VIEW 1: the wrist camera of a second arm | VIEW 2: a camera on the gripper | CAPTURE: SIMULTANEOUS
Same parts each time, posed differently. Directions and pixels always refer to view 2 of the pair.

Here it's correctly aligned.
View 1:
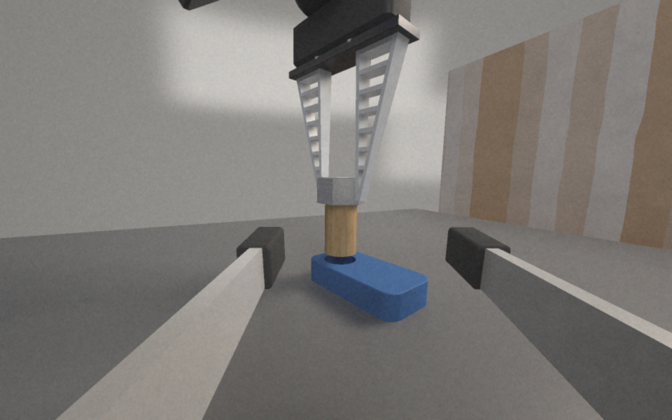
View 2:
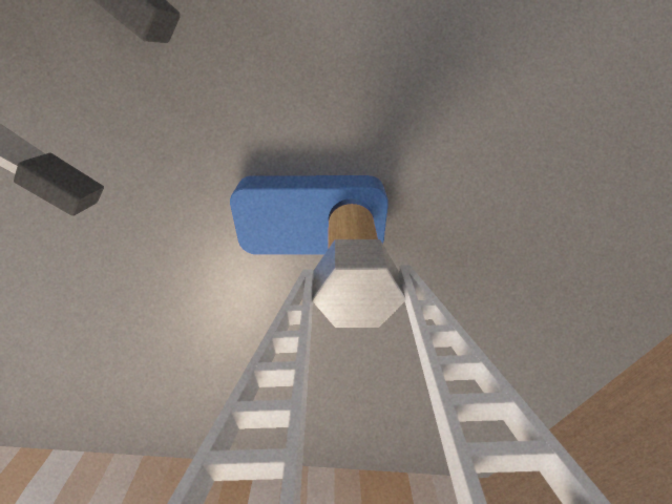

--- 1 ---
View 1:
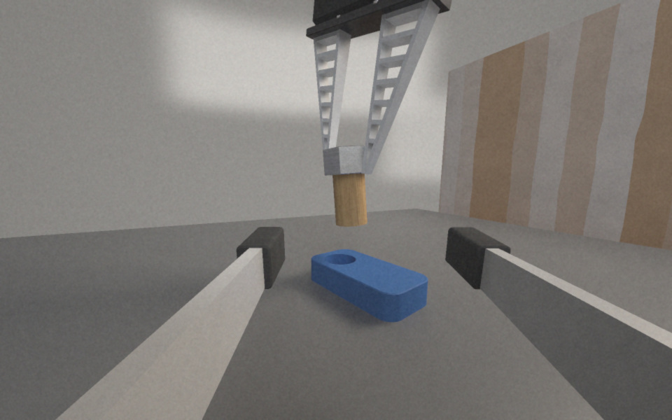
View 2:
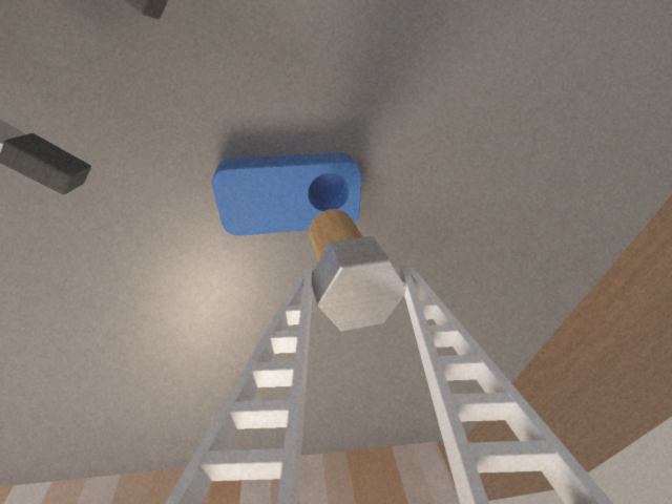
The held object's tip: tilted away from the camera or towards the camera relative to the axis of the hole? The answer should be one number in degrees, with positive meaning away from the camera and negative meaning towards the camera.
2

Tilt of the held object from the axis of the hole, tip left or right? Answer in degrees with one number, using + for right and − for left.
-4

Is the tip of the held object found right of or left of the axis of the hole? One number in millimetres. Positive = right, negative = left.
-5.2

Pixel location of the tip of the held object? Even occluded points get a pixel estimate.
[331, 230]

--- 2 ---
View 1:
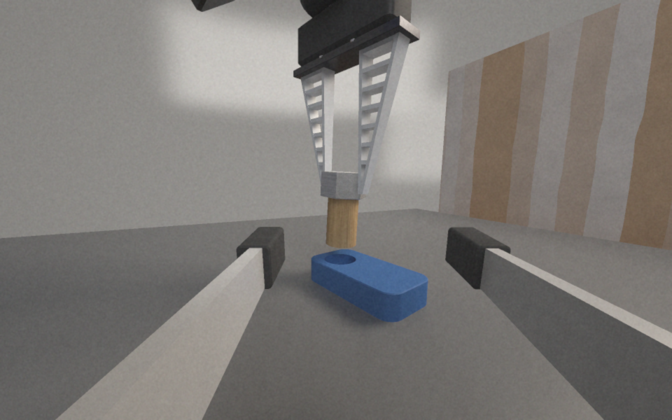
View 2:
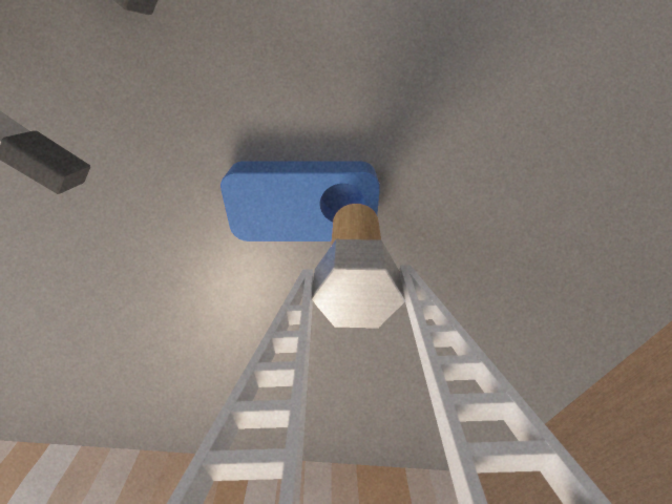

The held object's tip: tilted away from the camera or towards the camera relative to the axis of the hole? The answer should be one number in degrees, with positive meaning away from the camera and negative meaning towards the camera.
0

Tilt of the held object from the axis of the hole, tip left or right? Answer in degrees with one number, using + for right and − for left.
3

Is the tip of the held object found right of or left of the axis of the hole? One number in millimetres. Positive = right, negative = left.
6.5

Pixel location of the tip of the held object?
[355, 224]
